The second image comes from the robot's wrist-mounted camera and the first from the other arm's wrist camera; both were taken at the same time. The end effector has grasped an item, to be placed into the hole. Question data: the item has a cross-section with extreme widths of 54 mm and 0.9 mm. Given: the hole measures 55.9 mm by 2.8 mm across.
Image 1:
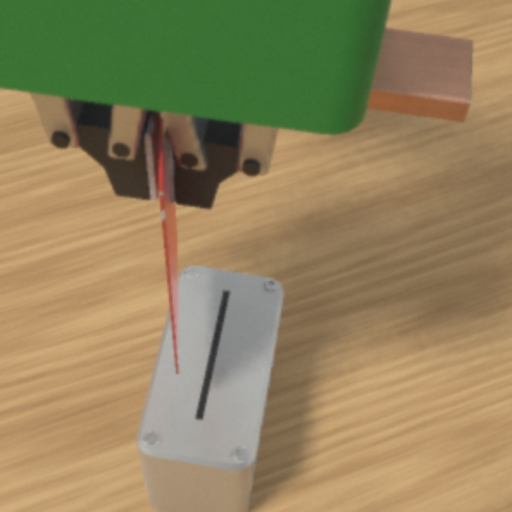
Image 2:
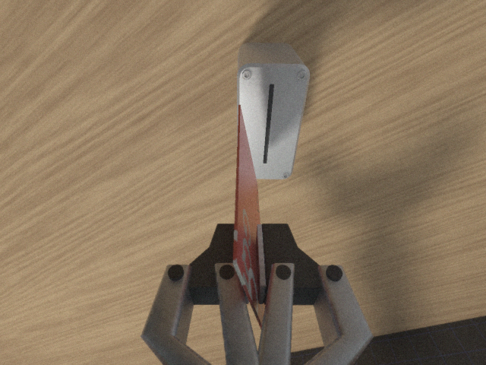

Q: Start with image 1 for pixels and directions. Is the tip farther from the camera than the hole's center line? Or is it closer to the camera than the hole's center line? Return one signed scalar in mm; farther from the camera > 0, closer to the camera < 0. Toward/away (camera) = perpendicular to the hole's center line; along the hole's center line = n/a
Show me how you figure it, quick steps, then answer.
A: Image 1: tip at (176, 302), hole at (213, 352)
Image 2: tip at (249, 149), hole at (268, 128)
Let g be the gap along the axis, d the offset away from image 1's camera, and s the offset to the right in image 1
s ≈ -12.4 mm
In image 1 it looks 16.3 mm out along the axis: 0.51 g + 0.86 d + 0.04 s = 16.3
In image 2 it looks 9.6 mm out along the axis: 0.47 g - 0.88 d + 0.02 s = 9.6
Solving: g = 27.3 mm, d = 3.4 mm
=> +3.4
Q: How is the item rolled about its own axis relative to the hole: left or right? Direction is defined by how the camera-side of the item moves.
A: Right
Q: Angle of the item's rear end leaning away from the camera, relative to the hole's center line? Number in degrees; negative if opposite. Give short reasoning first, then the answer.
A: If it were straight, the item would be seen about 34° from end-on
It's seen about 33° from end-on
Its rear end leans 34 - 33 = 1° closer to the camera, so its tip points farther from the camera
=> -1
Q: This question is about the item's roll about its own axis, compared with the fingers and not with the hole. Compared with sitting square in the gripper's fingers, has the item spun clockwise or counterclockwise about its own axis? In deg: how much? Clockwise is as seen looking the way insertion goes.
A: 11 degrees counterclockwise
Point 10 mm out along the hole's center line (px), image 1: (213, 337)
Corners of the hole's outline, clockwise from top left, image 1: (223, 289), (230, 291), (202, 420), (194, 419)
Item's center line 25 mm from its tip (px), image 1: (173, 258)
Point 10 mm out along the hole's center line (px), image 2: (269, 135)
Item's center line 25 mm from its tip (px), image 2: (250, 178)
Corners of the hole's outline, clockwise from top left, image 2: (269, 84), (274, 84), (266, 163), (262, 163)
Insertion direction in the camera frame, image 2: [0.00, -0.64, 0.77]
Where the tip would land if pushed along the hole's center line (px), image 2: (248, 127)
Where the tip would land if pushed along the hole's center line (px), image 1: (179, 345)
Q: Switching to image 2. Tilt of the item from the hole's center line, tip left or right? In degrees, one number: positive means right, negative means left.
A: 0
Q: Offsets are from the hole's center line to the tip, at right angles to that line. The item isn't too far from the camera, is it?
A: No, it isn't.
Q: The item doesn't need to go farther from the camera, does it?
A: Yes, it does.
